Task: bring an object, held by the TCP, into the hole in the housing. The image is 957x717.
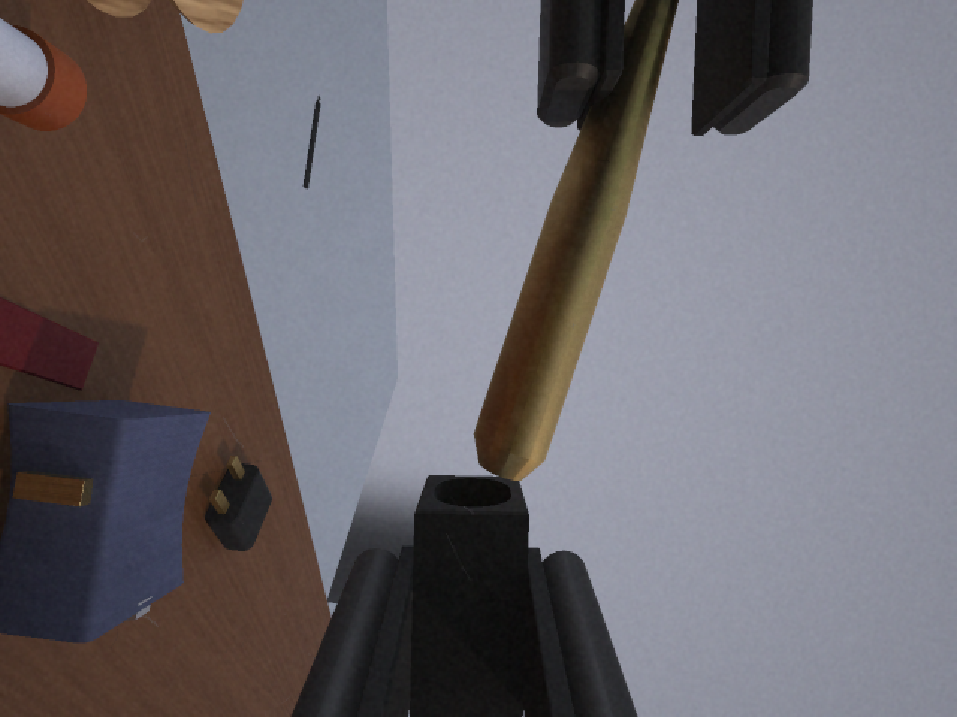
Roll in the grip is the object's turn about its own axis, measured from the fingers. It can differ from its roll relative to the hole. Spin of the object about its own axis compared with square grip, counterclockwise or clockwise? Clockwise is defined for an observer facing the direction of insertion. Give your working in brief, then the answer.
Across its leading end, its midline runs from (483, 467) to (515, 475)
Square in the fingers, that would run from (481, 465) to (518, 477)
So it's rolled about 25° counterclockwise
Final answer: counterclockwise

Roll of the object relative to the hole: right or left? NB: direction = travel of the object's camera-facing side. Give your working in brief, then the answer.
Across its leading end, its midline runs from (483, 467) to (515, 475)
Matched to the hole, that would run from (481, 465) to (518, 477)
So it's rolled about 24° right
Final answer: right

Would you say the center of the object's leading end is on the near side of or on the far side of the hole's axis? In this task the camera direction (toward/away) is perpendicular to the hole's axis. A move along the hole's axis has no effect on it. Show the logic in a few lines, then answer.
Leading end at (499, 471), hole at (472, 491)
Gap along the axis ≈ 4.7 mm
Pushed straight in, it lands at (499, 502)
Its miss has a component of 10.4 px to the near side
Scale that way ≈ 1.93 px/mm
Offset = 10.4 / 1.93 = 5.4 mm
Final answer: near side

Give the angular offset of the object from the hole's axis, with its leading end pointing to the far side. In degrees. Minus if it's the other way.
-3

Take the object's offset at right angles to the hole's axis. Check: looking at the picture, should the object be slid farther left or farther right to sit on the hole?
Farther left

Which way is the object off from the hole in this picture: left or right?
right

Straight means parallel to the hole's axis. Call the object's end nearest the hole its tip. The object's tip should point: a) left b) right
b

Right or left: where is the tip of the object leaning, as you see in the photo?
left
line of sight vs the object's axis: 80 degrees
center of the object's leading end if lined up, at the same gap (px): (473, 462)
